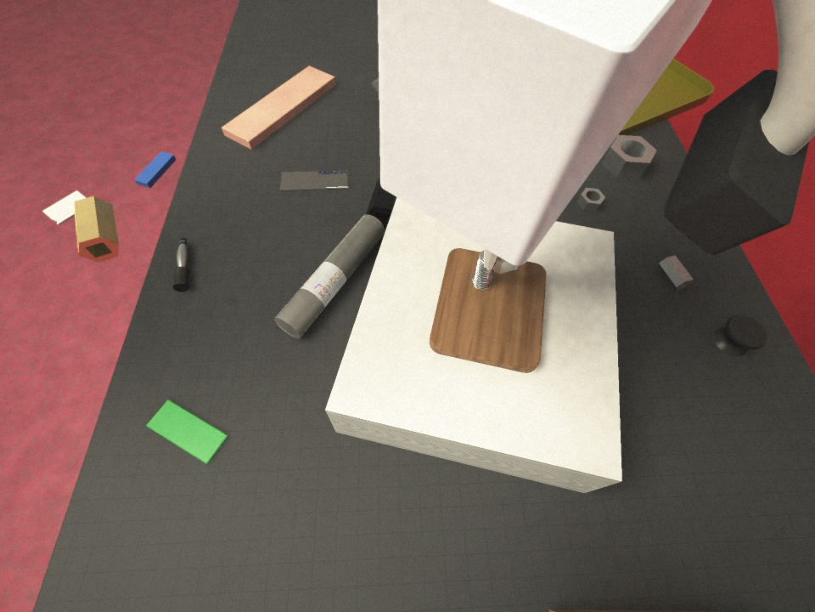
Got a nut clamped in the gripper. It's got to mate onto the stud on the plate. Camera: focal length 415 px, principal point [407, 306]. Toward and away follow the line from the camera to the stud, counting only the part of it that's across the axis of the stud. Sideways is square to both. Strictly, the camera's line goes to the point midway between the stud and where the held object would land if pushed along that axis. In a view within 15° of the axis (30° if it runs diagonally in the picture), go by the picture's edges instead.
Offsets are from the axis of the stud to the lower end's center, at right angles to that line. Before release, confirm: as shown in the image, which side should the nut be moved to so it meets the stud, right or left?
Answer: Left

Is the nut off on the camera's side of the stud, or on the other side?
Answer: the camera's side
